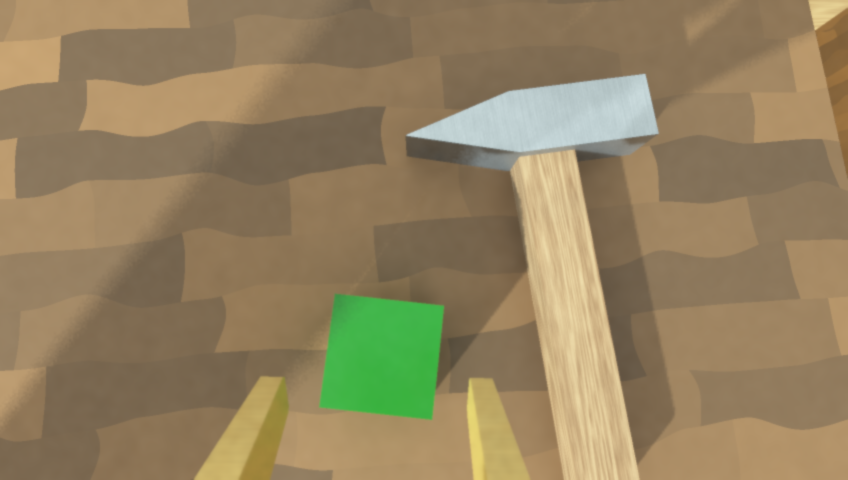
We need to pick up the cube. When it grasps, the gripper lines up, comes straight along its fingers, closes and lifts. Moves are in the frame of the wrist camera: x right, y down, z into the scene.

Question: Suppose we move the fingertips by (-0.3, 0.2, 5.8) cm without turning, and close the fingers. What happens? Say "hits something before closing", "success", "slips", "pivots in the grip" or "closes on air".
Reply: success
